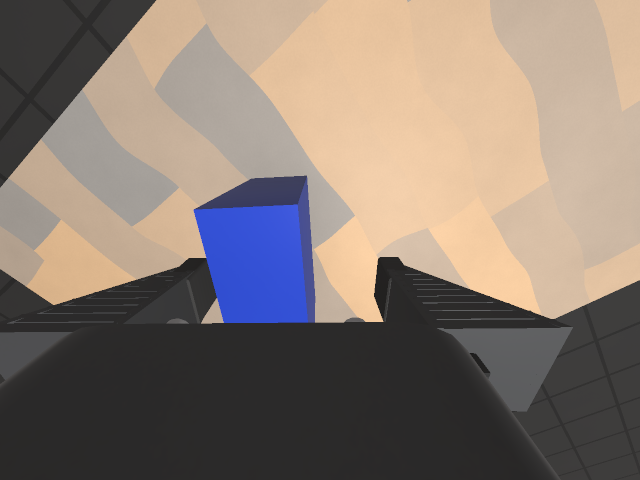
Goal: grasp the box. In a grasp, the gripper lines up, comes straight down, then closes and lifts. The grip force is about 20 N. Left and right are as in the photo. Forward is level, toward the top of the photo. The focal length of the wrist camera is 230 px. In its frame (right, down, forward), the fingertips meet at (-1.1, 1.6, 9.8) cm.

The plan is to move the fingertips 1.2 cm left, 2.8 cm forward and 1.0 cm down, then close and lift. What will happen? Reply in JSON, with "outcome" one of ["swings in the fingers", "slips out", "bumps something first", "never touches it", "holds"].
{"outcome": "holds"}
